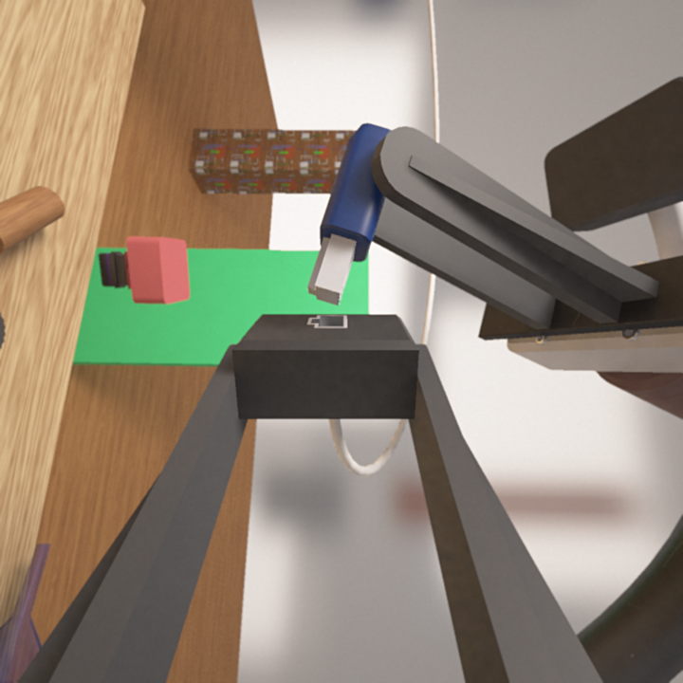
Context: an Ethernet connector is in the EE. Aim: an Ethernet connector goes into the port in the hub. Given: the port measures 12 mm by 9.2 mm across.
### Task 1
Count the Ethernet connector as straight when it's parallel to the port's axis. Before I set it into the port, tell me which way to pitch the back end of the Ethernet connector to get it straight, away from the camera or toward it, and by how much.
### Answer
Toward the camera by 28°

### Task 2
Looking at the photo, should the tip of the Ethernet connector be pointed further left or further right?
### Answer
It should be pointed further right.

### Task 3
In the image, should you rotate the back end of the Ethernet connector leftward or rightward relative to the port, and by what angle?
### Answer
Leftward, 18°

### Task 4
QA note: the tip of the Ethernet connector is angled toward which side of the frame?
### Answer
Left

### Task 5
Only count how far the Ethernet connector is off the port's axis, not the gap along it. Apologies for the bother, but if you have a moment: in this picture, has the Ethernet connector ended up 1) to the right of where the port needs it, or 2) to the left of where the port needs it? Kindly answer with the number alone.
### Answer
2

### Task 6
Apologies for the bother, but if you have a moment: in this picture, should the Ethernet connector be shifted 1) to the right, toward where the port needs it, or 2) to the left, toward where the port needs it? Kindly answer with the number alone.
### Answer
1

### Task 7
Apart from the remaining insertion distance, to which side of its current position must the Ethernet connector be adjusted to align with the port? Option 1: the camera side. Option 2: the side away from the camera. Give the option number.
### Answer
2
